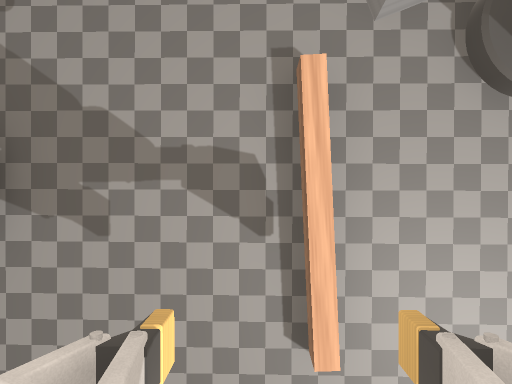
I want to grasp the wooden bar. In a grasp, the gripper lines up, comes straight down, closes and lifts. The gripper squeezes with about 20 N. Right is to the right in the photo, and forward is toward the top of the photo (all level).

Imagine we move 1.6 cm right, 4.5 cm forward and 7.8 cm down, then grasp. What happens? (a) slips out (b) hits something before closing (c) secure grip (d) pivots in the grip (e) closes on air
c

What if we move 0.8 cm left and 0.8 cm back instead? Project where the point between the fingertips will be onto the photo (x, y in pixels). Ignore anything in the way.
(268, 353)

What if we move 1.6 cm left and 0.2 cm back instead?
(250, 341)

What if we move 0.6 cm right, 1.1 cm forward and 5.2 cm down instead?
(289, 280)
